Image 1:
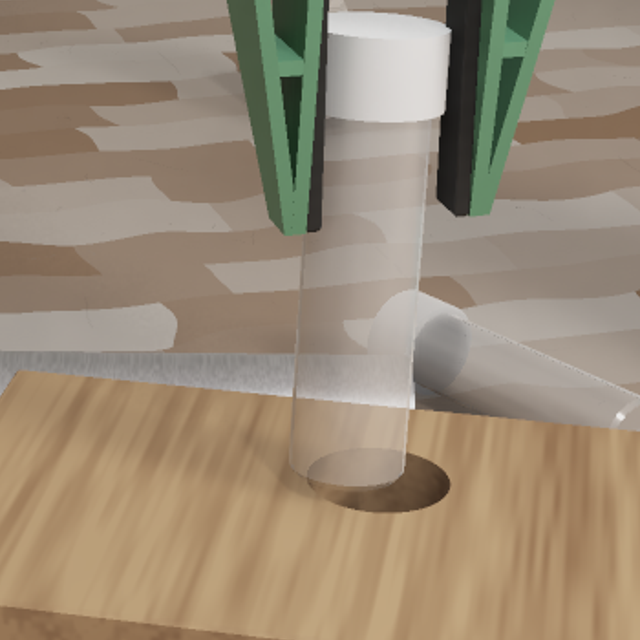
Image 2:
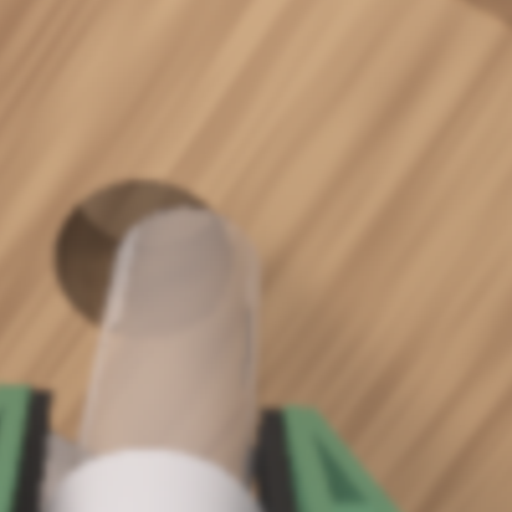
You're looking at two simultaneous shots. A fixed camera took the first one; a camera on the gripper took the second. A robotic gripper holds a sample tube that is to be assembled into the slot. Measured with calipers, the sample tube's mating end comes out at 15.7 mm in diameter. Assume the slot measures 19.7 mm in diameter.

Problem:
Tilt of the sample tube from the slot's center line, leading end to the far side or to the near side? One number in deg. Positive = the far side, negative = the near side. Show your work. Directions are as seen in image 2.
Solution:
If it were straight, the sample tube would be seen about 24° from end-on
It's seen about 28° from end-on
Its back end leans 28 - 24 = 4° to the far side, so its leading end points to the near side
So: -4
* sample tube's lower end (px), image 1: (345, 470)
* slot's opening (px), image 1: (378, 479)
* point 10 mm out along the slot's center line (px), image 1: (382, 413)
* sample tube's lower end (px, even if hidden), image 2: (189, 268)
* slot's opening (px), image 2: (142, 260)
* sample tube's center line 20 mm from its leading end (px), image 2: (177, 359)
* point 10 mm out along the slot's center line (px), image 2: (139, 298)
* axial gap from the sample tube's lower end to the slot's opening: 2.2 mm
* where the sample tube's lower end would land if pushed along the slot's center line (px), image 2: (189, 260)
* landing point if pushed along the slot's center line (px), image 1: (345, 485)

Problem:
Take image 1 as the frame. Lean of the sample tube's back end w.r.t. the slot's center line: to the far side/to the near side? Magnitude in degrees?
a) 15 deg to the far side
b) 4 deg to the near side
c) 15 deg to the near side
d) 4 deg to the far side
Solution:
d

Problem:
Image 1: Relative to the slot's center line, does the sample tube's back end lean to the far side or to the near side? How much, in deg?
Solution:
4 deg to the far side
